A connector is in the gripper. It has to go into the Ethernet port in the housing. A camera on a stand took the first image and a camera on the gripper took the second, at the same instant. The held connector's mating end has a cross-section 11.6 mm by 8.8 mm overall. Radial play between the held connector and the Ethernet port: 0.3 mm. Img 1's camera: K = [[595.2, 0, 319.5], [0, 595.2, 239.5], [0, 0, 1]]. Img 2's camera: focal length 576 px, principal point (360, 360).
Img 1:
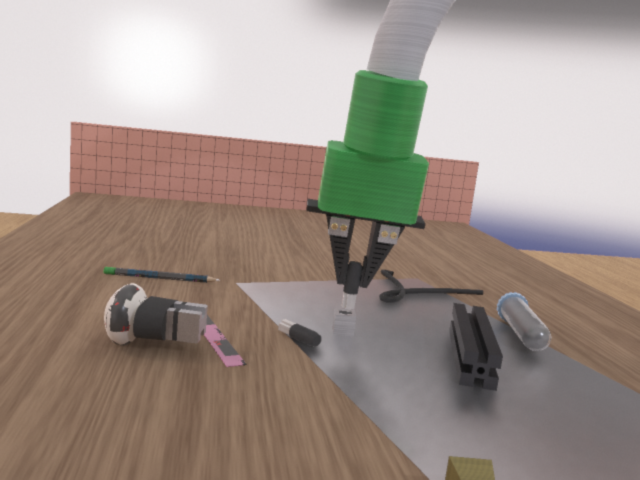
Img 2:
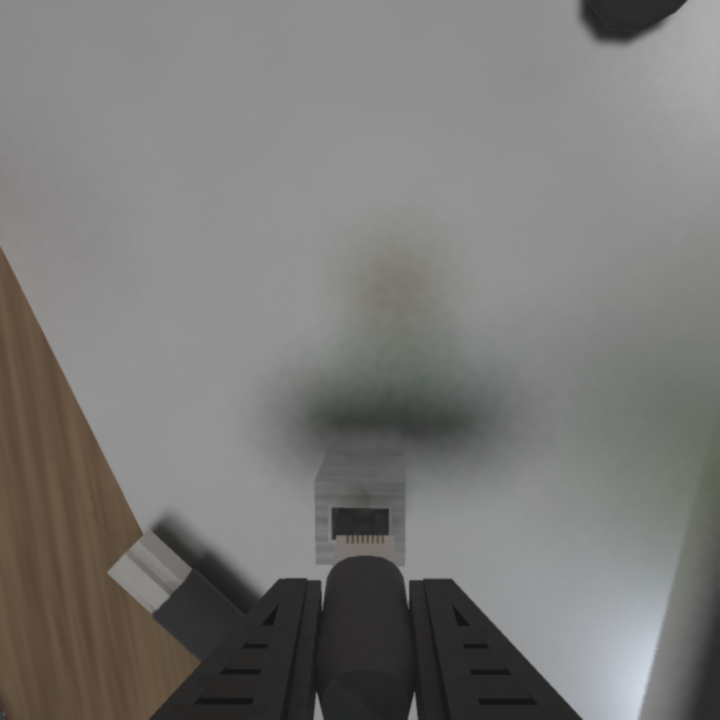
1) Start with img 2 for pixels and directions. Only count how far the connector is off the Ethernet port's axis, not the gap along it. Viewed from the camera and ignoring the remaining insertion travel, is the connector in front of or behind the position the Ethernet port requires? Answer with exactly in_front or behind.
behind
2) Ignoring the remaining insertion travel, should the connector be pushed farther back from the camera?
No.
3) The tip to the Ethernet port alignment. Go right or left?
left
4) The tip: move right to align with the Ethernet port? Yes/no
no
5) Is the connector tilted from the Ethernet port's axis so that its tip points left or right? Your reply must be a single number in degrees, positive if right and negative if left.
-3
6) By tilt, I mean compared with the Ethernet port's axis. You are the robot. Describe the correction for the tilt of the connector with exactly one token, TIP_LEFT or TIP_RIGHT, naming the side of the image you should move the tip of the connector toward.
TIP_RIGHT
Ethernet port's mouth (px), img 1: (345, 312)
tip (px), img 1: (347, 307)
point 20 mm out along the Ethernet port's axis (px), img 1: (347, 292)
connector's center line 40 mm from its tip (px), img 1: (354, 267)
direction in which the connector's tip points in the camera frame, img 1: [-0.16, 0.97, 0.21]
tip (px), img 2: (365, 550)
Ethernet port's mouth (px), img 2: (360, 524)
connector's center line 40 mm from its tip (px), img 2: (365, 683)
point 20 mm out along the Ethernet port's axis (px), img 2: (353, 569)
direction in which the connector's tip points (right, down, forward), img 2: [0.01, -0.12, 0.99]
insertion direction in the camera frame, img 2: [0.06, -0.12, 0.99]
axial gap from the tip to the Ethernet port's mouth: 6.1 mm
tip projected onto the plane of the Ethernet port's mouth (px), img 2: (366, 537)
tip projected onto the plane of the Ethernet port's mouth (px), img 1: (347, 313)
